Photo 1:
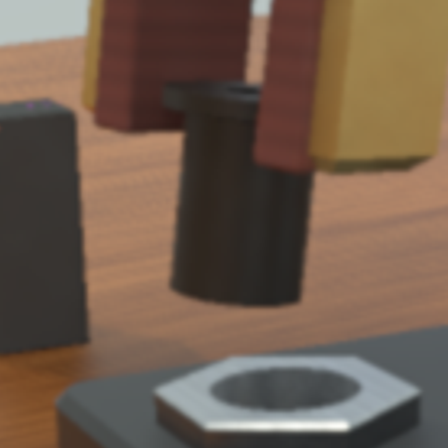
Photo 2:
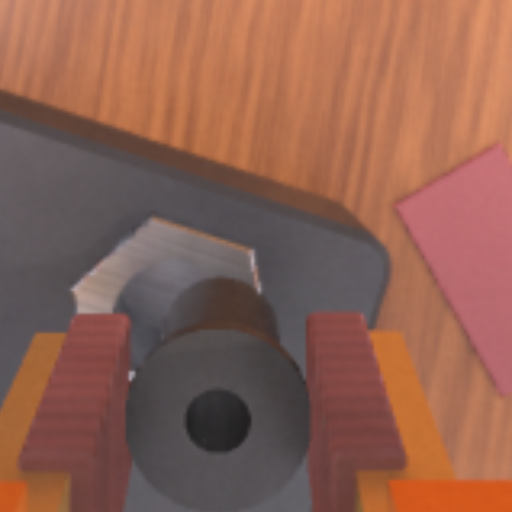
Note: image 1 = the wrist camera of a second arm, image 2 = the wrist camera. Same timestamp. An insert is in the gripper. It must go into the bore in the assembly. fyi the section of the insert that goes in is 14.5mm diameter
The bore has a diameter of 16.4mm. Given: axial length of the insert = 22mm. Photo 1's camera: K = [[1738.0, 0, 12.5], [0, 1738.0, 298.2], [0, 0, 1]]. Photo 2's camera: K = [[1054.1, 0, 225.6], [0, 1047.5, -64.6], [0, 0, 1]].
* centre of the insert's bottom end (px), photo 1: (235, 292)
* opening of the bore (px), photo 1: (284, 388)
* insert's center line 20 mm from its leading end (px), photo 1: (253, 110)
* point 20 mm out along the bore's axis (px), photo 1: (279, 207)
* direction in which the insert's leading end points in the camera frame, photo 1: [-0.07, 0.97, 0.22]
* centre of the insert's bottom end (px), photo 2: (221, 334)
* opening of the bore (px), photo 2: (172, 323)
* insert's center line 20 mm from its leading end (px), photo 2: (218, 411)
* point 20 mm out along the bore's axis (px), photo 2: (173, 371)
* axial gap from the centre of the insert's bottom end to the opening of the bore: 10.0 mm
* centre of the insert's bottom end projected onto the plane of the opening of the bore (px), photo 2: (217, 312)
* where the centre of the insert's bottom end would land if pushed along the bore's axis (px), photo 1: (238, 380)
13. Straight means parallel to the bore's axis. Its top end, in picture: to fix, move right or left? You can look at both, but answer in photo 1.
left
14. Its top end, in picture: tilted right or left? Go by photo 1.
right
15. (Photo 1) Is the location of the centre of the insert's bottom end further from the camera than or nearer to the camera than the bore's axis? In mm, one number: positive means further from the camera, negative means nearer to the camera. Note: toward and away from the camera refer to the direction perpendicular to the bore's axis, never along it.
3.5
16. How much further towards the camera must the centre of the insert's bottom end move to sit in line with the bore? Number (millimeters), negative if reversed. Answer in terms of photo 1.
3.5
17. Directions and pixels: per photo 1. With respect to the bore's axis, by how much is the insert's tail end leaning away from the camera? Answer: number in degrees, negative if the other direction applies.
2
